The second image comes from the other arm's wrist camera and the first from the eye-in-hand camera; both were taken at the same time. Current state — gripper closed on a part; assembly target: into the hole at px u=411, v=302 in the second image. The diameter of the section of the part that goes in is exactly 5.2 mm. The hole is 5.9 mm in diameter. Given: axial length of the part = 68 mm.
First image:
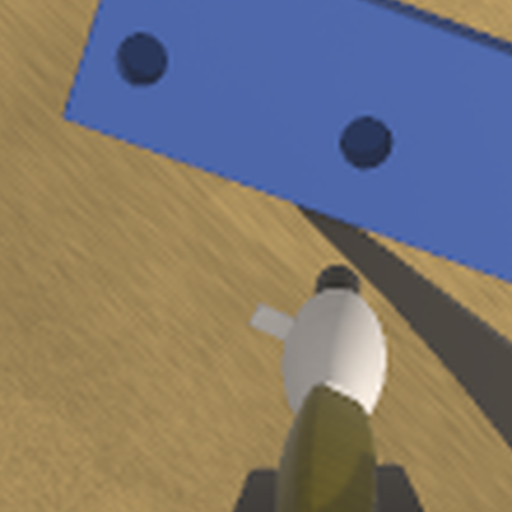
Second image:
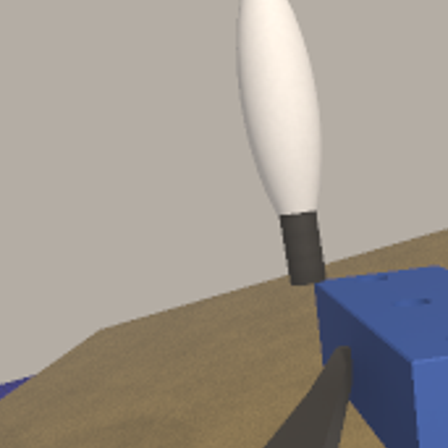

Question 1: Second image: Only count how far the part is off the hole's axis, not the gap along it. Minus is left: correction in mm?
14.4 mm
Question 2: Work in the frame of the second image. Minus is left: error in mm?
-14.4 mm
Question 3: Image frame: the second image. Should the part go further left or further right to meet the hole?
right
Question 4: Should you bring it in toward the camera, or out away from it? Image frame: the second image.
Out away from it
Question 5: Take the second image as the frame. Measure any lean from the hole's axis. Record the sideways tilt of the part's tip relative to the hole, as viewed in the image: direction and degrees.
Right, 3°
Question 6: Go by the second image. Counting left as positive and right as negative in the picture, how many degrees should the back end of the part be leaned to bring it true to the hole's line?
-3°
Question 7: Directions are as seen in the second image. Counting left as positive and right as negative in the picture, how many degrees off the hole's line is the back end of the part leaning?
3°
